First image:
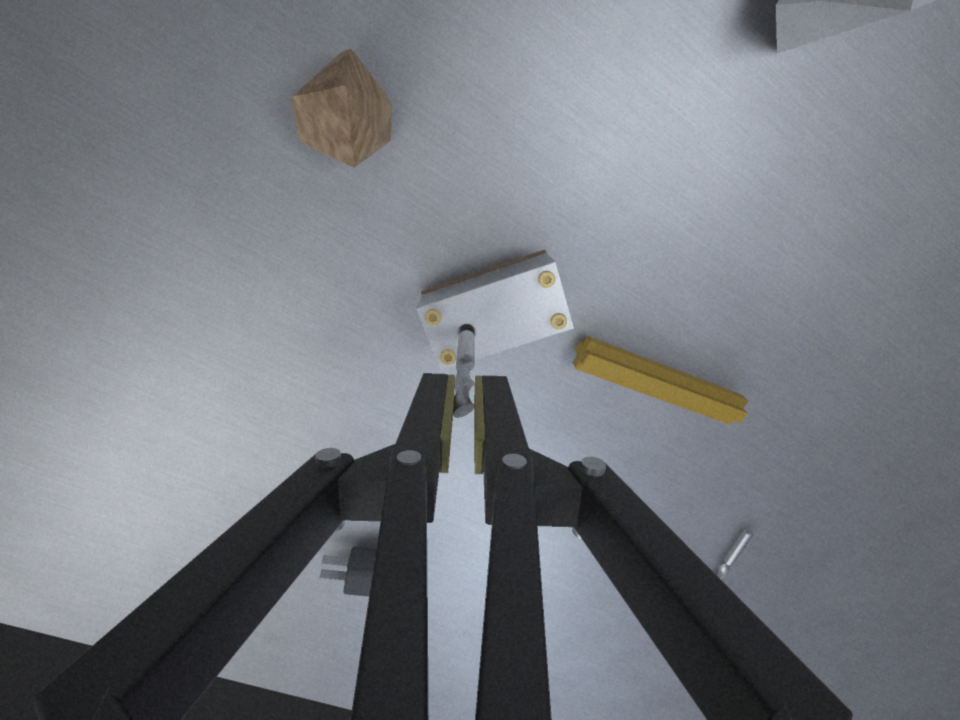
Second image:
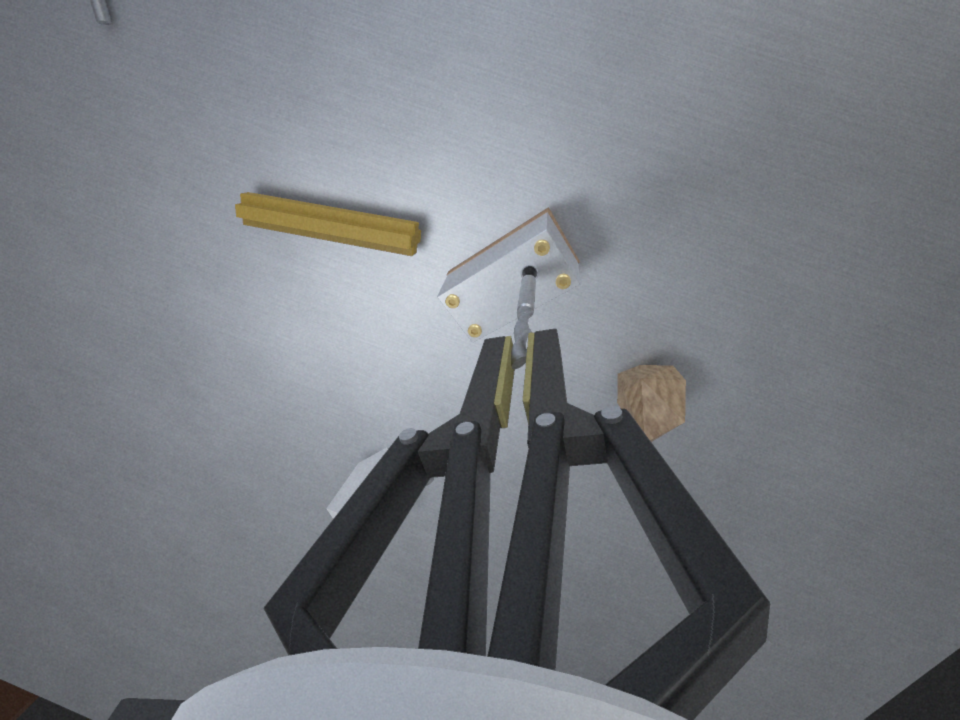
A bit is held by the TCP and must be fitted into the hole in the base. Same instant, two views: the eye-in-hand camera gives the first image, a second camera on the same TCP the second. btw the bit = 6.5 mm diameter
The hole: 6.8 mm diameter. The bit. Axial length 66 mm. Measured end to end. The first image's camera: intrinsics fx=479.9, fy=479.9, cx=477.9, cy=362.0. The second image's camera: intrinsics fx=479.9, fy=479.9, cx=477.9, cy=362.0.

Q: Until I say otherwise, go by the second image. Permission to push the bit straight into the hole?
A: Yes. It's lined up and straight, so slide it straight in.
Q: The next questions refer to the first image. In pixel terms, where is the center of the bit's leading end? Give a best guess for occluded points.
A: [466, 337]
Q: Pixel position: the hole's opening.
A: [466, 332]
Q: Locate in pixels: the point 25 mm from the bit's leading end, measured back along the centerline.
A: [465, 359]
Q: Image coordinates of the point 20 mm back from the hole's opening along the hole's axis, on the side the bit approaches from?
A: [466, 347]
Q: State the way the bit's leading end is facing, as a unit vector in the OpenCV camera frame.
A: [-0.01, -0.35, 0.94]
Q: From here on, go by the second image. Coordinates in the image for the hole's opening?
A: [529, 273]
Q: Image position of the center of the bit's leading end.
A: [528, 281]
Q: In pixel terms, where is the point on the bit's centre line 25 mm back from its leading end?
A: [525, 306]
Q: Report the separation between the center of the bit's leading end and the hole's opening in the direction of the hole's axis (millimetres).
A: 8.3
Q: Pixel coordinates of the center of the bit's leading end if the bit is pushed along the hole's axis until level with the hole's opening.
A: [529, 273]
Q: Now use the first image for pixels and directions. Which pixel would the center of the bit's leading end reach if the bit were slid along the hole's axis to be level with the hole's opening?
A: [466, 331]
